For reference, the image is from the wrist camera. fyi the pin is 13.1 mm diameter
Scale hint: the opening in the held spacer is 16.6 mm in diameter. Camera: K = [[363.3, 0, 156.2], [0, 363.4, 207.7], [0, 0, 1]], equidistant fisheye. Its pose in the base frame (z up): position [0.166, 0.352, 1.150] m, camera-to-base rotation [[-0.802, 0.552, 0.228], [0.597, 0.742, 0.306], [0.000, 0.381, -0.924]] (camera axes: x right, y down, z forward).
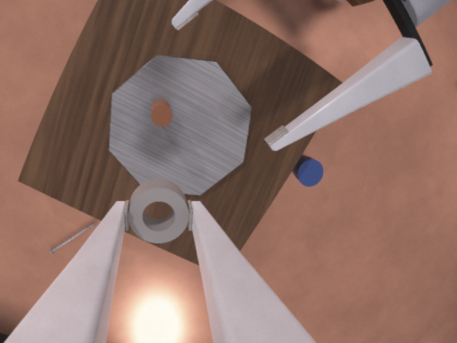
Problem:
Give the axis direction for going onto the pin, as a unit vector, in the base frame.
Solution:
[0.00, 0.00, -1.00]
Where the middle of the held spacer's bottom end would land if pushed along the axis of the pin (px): [157, 184]
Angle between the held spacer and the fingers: 1°
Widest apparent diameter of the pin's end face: 22 px
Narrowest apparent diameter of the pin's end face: 21 px
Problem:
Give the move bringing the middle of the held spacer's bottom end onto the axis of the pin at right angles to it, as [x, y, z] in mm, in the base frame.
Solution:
[-27.9, -33.5, 0.0]
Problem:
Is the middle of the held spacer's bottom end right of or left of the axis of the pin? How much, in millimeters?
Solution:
2.4 mm left
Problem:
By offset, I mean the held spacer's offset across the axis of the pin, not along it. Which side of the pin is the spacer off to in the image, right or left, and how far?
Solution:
Left, 2.4 mm
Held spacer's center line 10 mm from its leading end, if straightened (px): [158, 212]
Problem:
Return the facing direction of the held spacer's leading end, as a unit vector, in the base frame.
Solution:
[0.01, -0.02, -1.00]
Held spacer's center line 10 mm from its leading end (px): [158, 212]
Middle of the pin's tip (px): [161, 115]
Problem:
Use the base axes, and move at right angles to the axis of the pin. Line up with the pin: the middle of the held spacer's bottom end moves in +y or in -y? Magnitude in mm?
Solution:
33.5 mm -y
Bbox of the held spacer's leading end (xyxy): [129, 178, 186, 230]
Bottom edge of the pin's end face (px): [161, 126]
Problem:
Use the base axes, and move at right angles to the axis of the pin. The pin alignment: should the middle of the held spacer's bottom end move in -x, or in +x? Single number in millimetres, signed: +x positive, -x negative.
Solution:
-27.9
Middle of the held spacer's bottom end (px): [158, 205]
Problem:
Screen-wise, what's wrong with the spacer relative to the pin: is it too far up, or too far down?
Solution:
It's too far down on the screen.
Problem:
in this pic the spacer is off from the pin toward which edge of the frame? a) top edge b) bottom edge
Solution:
b
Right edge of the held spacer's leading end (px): [186, 205]
